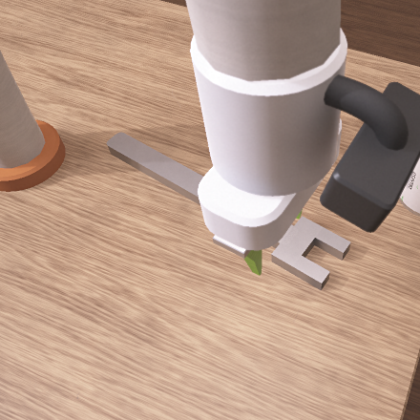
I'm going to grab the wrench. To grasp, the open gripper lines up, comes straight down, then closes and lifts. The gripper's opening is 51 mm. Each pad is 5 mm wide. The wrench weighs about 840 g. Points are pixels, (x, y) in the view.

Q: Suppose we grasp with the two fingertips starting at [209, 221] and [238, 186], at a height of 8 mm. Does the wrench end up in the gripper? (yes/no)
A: yes
